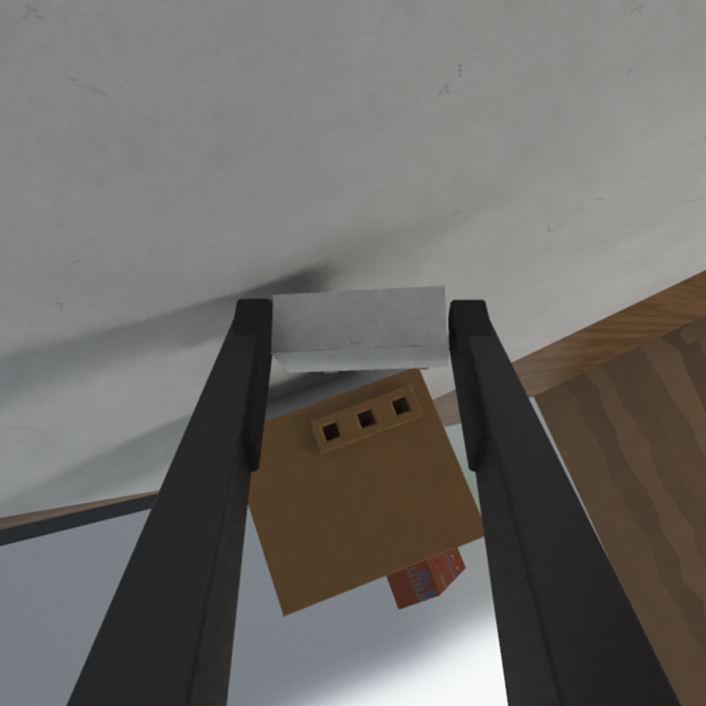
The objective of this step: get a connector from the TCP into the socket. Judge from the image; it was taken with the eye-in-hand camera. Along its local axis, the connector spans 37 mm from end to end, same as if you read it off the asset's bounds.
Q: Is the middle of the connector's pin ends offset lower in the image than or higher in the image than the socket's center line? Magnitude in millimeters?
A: Higher, 7 mm
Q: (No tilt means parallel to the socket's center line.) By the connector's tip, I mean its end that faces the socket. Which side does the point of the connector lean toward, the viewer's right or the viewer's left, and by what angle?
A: The viewer's right, 8°
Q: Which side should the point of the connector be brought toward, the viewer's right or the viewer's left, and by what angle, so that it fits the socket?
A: The viewer's left, 8°
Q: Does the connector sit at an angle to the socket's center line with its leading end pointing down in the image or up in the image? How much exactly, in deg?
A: 0°
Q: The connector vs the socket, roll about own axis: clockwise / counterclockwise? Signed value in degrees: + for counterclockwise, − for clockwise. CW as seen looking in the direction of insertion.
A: -20
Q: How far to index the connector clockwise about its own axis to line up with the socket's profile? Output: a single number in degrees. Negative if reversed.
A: -20
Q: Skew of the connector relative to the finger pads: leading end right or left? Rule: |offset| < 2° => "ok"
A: Right
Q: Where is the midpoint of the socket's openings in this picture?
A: (366, 418)
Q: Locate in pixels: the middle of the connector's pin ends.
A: (376, 364)
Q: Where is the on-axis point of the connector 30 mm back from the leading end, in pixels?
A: (361, 329)
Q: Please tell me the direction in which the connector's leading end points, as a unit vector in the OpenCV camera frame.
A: [0.14, 0.27, 0.95]
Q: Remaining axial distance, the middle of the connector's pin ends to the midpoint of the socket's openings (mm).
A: Can't tell exactly from nearly end-on: roughly 25 to 46 mm. A side view would help.
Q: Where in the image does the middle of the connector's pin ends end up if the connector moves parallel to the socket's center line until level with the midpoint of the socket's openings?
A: (371, 396)
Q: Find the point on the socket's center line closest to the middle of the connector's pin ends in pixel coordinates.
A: (369, 390)
